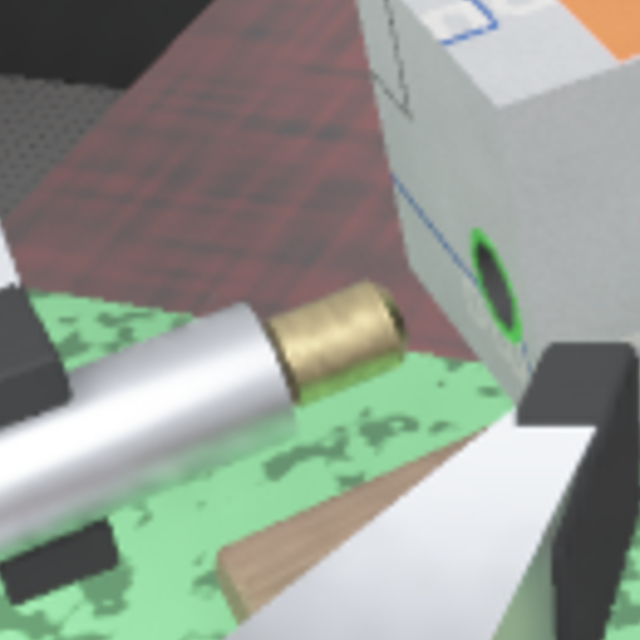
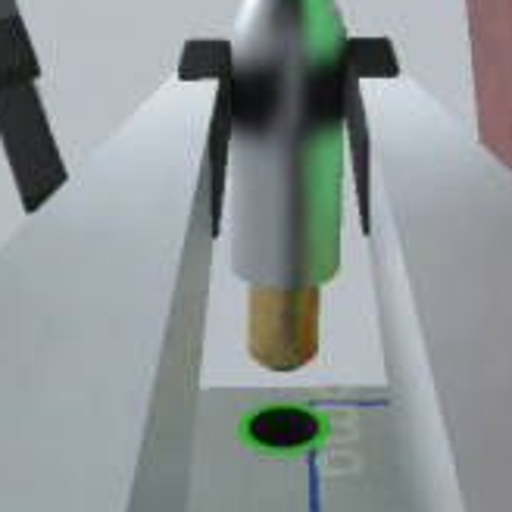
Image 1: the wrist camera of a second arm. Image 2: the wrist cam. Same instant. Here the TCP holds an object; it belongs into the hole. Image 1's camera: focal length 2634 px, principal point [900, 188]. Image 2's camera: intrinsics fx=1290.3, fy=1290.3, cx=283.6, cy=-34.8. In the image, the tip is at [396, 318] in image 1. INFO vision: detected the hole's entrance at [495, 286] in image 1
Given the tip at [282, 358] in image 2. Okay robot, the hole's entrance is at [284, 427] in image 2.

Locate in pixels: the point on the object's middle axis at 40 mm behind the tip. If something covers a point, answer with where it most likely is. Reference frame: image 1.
[20, 470]
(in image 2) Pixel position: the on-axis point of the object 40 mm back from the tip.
[288, 80]
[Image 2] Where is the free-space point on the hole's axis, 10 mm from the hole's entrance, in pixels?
[282, 362]
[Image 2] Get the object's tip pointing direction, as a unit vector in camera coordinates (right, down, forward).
[-0.02, 0.98, 0.22]
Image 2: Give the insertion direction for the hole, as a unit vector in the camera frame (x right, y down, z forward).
[0.02, 0.98, 0.21]
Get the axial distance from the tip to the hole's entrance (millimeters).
10.9 mm
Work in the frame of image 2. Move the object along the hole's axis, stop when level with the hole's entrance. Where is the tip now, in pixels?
[283, 430]
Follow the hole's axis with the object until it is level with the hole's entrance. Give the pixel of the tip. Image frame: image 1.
[492, 282]
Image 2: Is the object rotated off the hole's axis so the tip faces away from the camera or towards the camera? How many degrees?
0 degrees
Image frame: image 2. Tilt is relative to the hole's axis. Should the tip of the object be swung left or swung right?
It should be swung right.
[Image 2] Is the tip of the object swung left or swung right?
It's swung left.
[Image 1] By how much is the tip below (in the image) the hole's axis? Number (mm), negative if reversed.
-0.5
